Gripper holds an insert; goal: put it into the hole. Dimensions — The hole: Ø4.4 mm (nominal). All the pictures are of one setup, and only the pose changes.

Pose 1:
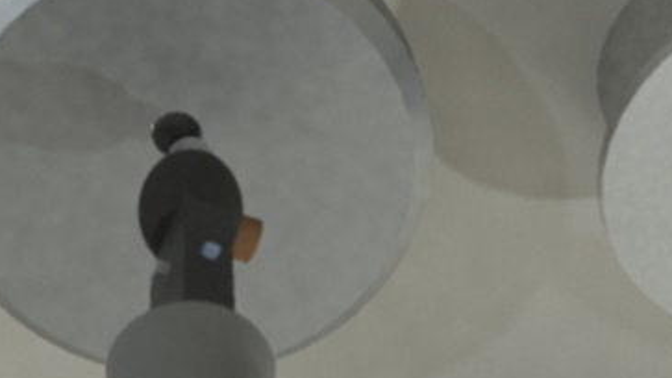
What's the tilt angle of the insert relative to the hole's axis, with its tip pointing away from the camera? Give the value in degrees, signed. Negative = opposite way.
0
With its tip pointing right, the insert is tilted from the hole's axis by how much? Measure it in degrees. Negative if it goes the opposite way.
0
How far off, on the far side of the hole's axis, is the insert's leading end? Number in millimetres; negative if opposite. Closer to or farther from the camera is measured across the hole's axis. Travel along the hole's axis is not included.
-1
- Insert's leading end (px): (190, 156)
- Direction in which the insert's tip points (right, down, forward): [0.00, -0.45, 0.89]
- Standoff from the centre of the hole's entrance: 6 mm

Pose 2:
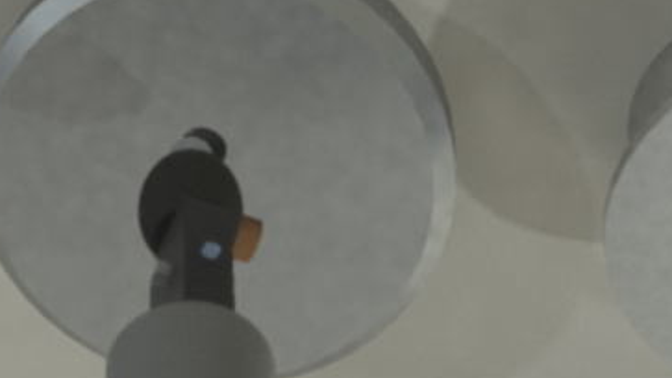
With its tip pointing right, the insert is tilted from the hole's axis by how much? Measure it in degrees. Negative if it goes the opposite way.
-7
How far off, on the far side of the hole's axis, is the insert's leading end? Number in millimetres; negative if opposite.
-4
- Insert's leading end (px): (190, 156)
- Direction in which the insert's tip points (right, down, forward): [0.00, -0.45, 0.89]
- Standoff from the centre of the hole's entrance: 9 mm

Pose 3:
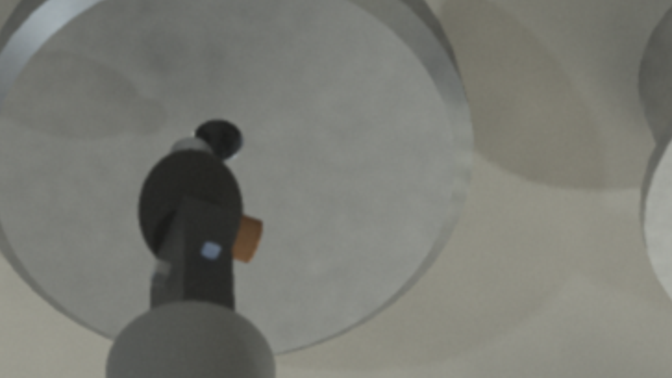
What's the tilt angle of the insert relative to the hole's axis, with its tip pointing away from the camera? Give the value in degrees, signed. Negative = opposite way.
7
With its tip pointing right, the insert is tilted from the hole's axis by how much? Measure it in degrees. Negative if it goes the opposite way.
0
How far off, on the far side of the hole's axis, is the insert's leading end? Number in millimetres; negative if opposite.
-2
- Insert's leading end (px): (190, 156)
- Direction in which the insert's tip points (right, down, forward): [0.00, -0.45, 0.89]
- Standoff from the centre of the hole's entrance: 5 mm

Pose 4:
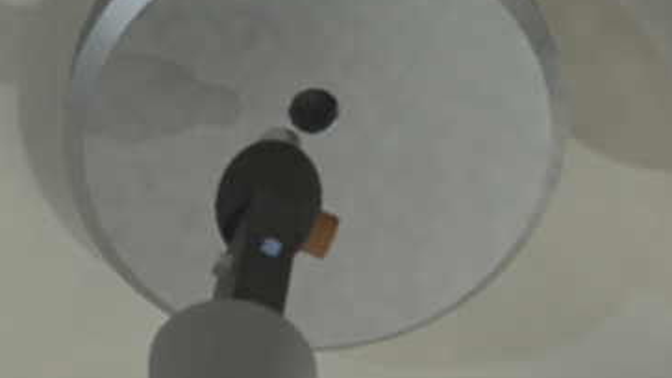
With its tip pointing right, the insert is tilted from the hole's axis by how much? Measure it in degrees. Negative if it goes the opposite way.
9
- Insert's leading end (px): (280, 145)
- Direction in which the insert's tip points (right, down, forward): [0.14, -0.47, 0.87]
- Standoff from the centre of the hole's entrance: 6 mm

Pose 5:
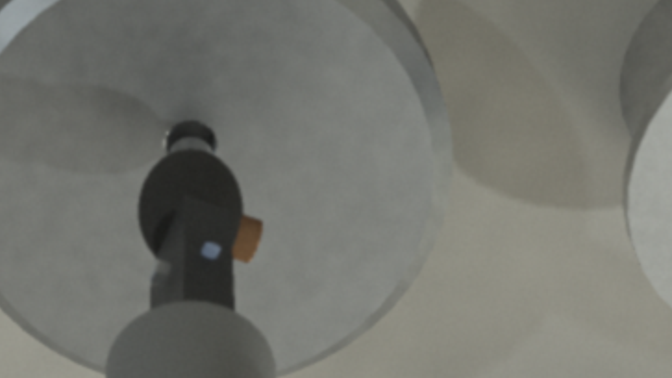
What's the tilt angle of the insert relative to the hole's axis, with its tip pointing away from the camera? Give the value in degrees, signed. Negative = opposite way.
0
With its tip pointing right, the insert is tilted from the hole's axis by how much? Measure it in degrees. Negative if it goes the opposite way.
0
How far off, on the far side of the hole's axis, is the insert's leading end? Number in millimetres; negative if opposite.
0
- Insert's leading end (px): (190, 156)
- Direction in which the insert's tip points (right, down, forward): [0.00, -0.45, 0.89]
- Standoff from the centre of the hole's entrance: 2 mm

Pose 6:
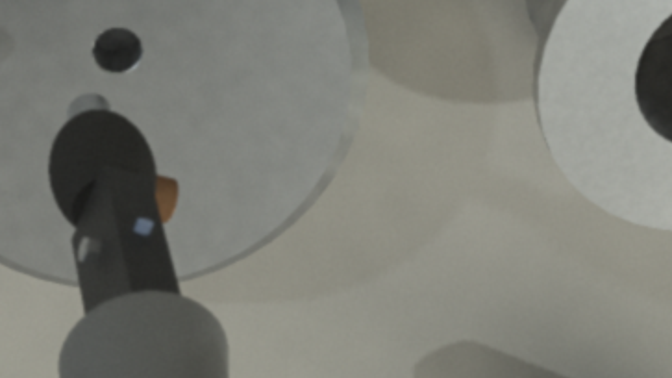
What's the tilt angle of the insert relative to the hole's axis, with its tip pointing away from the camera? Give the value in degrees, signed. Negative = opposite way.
-3
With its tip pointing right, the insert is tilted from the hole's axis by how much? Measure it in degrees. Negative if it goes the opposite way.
-5
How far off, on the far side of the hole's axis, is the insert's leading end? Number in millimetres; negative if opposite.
0
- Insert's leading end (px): (89, 112)
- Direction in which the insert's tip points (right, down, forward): [-0.16, -0.53, 0.83]
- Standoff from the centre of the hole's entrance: 11 mm

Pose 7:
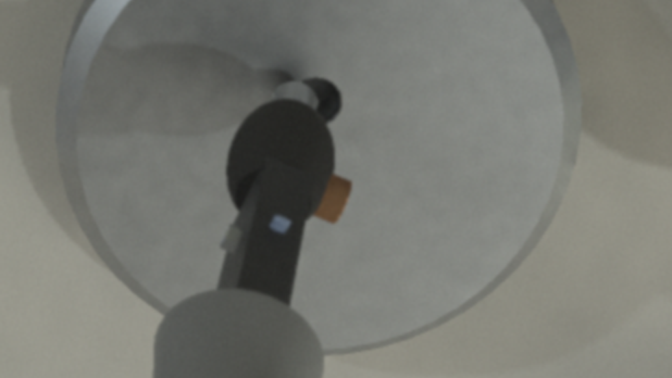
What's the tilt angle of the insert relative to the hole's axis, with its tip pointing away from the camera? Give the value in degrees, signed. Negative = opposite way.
-5
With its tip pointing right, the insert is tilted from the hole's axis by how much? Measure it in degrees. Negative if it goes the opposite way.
10
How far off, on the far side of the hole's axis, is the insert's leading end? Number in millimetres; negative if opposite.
-1
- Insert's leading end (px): (294, 100)
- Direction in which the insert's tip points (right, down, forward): [0.16, -0.55, 0.82]
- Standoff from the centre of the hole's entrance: 2 mm

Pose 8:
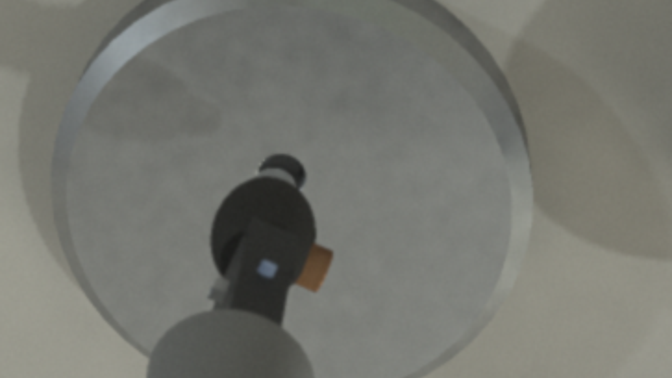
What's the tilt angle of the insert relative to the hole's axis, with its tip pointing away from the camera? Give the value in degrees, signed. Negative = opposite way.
3
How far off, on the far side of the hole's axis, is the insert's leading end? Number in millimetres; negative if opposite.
-4
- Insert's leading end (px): (274, 187)
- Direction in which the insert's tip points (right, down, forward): [0.13, -0.40, 0.91]
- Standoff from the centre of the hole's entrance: 10 mm
